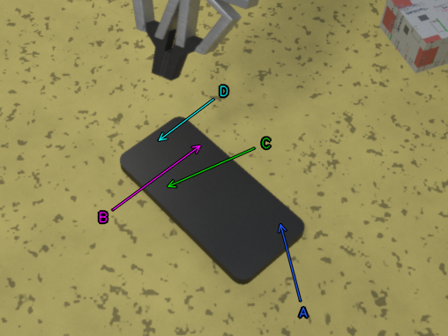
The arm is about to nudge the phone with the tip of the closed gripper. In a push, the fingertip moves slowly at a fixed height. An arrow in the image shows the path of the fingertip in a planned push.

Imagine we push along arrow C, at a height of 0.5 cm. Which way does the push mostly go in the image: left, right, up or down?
left

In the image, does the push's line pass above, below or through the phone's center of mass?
Above it

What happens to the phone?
It slides, and turns counterclockwise by about 40° (seen from above).
